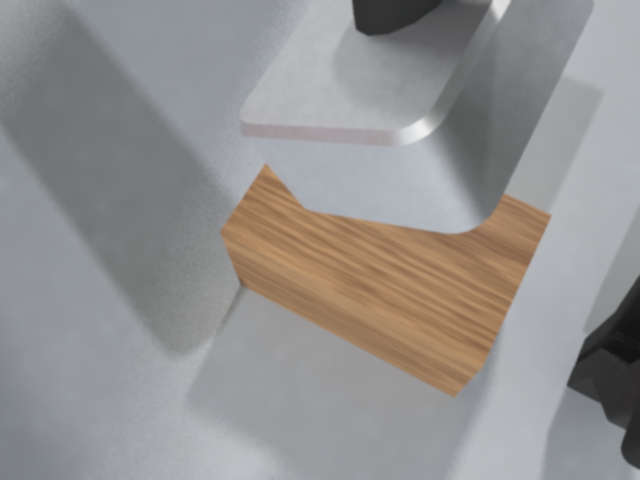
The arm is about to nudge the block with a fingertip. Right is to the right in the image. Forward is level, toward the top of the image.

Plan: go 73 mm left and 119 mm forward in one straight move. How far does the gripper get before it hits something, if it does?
About 30 mm
